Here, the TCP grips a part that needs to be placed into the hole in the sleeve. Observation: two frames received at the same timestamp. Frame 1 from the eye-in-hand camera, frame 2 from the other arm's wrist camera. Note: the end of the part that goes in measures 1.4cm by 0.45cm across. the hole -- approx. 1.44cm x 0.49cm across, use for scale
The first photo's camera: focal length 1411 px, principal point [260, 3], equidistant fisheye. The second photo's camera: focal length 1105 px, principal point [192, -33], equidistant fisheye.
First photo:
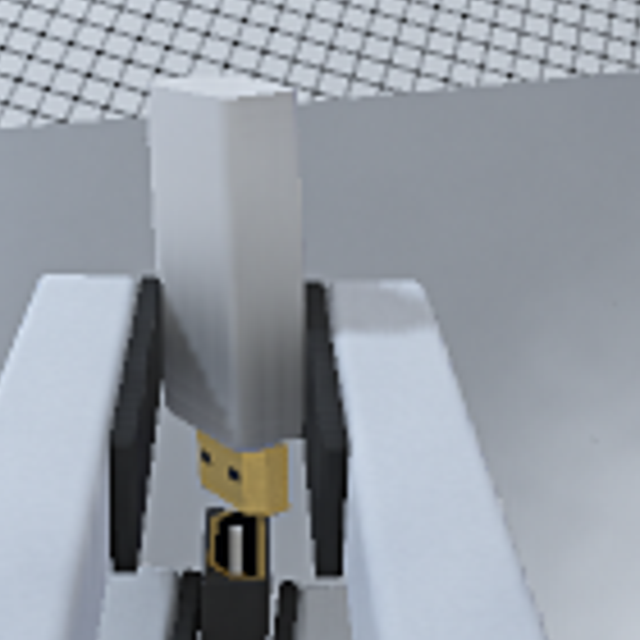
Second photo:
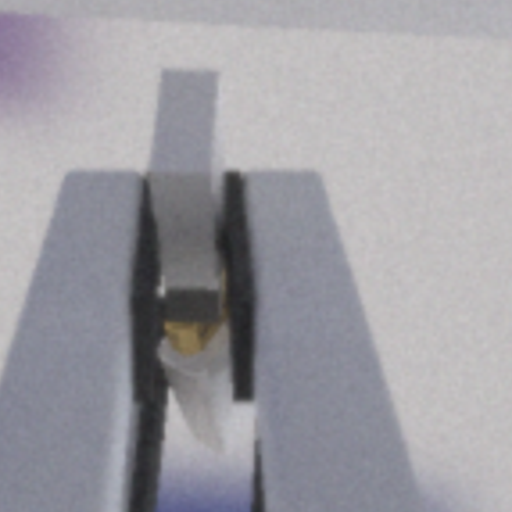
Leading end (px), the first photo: [239, 495]
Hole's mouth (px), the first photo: [237, 542]
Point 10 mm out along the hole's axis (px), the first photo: [240, 467]
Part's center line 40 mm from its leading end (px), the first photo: [222, 150]
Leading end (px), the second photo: [200, 297]
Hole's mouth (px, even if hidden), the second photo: [198, 276]
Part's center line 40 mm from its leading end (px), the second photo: [229, 394]
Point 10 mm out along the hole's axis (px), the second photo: [201, 309]
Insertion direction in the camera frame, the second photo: [-0.05, -0.75, -0.66]
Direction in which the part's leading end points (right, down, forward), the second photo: [-0.14, -0.70, -0.70]
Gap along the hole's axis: 6.3 mm
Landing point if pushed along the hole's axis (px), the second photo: [198, 276]
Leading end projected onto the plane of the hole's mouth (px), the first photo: [237, 542]
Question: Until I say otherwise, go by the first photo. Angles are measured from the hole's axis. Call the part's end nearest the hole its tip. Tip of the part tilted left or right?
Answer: Right
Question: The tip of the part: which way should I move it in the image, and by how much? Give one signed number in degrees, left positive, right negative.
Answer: 5°
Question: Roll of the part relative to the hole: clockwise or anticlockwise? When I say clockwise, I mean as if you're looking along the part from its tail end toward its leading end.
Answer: Anticlockwise
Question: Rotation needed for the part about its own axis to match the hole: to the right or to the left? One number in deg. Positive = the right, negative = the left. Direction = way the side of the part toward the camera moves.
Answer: -31
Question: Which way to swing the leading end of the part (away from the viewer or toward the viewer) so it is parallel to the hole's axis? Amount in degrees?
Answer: Away, 4°
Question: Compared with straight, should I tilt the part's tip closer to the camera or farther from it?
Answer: Farther from the camera.
